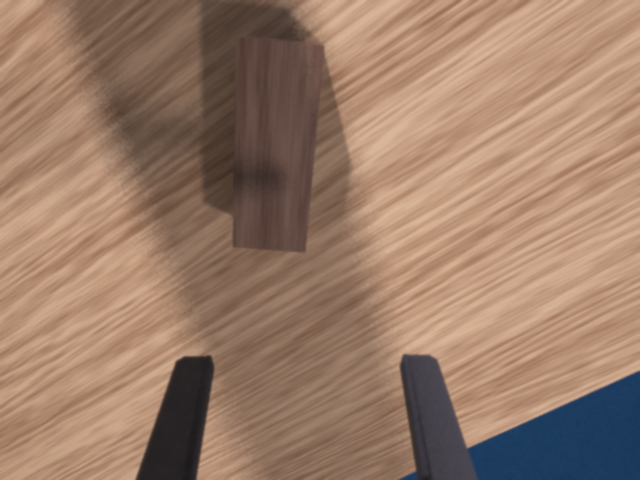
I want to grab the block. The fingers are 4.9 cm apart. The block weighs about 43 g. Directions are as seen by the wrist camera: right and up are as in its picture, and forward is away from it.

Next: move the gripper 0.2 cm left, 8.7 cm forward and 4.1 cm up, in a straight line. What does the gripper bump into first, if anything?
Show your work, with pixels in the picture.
Path of the gripper's tip: [307, 360] to [307, 219]
Height above the table: 10.4 cm to 0.8 cm
After 7.4 cm, a finger hits the block at [247, 245].
Answer: The block
